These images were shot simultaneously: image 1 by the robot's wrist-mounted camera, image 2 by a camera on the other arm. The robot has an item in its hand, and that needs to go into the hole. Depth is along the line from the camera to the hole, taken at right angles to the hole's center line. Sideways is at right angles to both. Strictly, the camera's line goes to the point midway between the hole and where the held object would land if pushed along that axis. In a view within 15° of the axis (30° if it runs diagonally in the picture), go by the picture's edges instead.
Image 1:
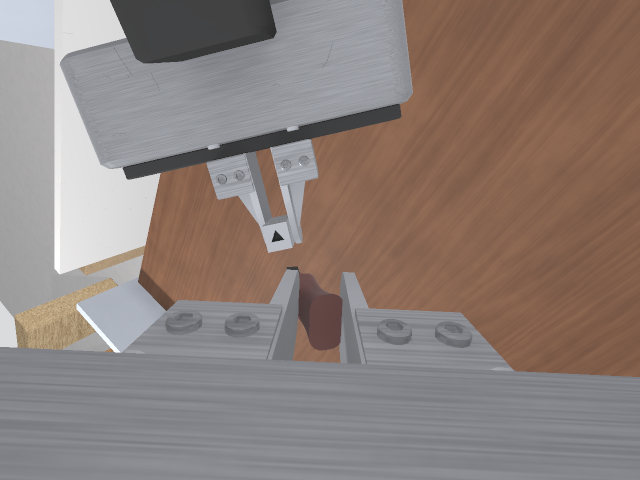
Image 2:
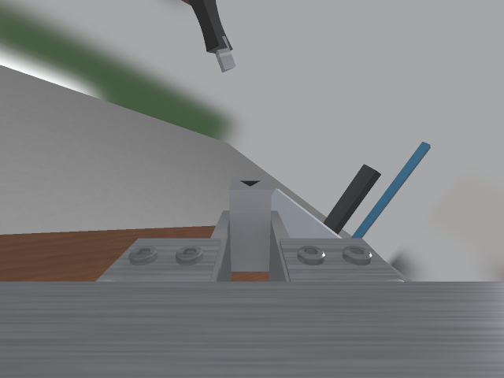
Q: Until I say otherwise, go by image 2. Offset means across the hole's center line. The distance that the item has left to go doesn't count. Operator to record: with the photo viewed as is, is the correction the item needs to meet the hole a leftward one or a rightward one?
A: Rightward
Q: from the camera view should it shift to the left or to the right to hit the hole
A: to the right
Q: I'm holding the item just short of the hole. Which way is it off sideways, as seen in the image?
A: Left.
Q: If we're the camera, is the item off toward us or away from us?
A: away from us
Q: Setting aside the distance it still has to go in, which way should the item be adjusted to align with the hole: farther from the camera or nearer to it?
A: Nearer
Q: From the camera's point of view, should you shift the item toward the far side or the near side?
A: The near side
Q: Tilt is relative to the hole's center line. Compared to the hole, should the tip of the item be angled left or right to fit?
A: Left.
